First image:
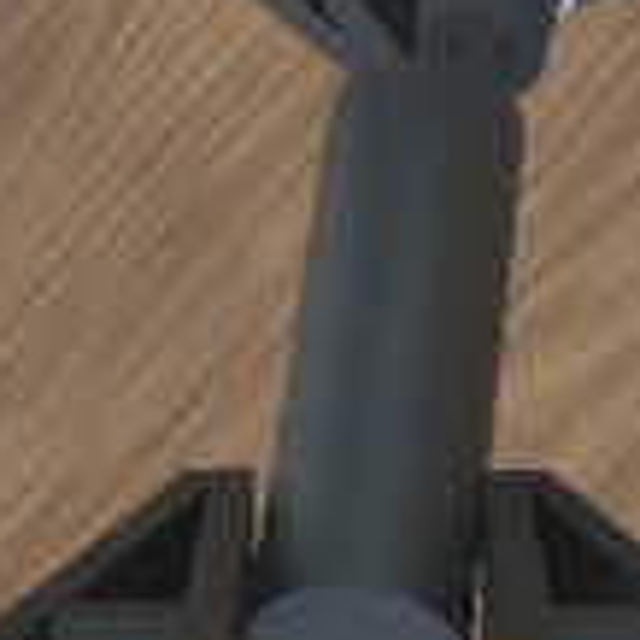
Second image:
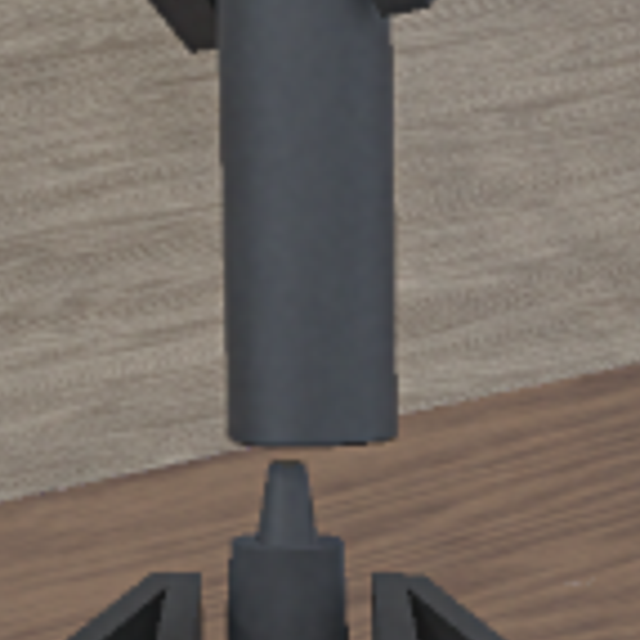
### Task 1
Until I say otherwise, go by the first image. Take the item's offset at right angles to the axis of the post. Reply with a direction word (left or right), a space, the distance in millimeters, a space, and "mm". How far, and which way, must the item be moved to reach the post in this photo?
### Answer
right 2 mm

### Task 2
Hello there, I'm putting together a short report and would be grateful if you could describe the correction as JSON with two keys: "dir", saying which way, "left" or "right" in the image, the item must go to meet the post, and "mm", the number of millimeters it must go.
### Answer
{"dir": "right", "mm": 2}

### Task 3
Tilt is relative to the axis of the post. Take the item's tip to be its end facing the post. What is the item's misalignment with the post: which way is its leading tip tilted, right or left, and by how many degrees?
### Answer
Left, 3 degrees
